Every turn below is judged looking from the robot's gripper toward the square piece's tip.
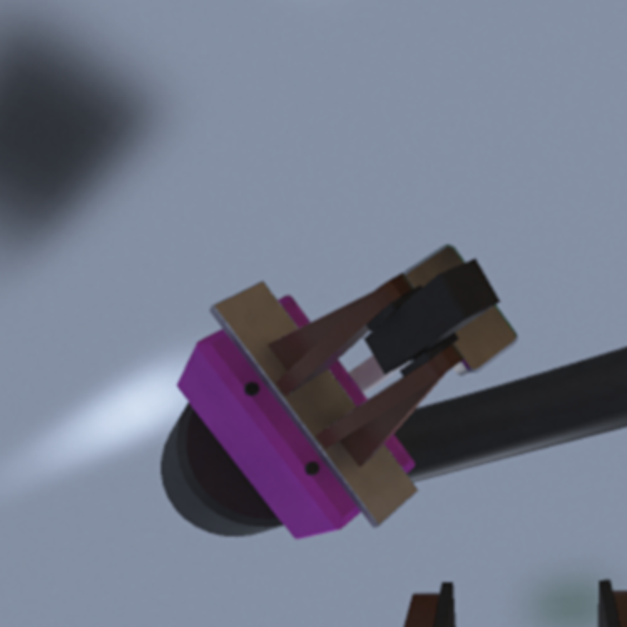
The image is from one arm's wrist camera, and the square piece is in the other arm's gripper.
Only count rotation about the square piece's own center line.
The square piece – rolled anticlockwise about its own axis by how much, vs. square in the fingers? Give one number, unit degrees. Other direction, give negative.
6
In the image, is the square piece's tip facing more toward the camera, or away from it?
toward
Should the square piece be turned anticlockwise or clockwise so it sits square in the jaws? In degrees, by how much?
clockwise, 6 degrees
